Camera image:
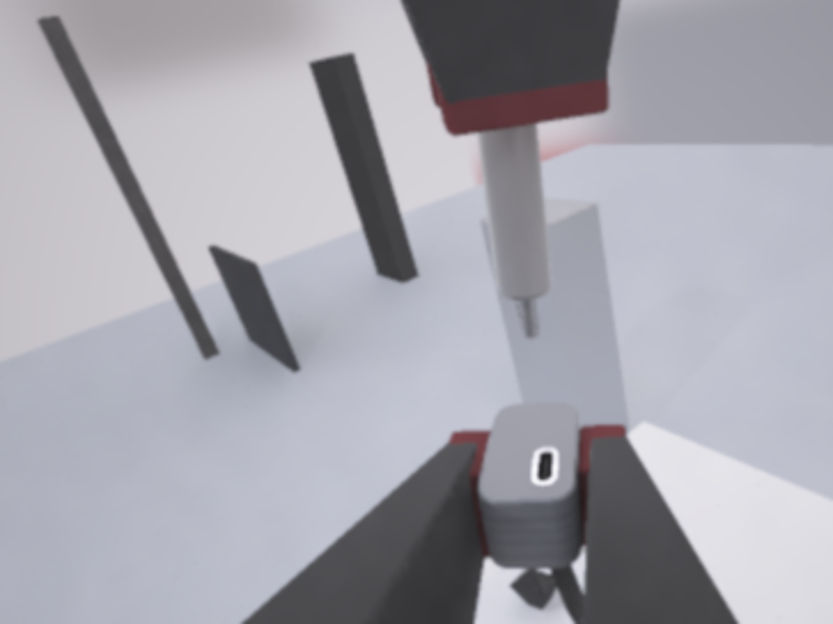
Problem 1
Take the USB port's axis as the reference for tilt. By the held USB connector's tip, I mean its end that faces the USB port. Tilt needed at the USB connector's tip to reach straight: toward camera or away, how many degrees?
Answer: Away, 3°
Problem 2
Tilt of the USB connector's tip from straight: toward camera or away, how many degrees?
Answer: Toward, 3°
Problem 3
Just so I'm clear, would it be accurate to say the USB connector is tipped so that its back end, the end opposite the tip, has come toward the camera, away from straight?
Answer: No
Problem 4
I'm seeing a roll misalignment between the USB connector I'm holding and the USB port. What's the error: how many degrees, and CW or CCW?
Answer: 16° CCW
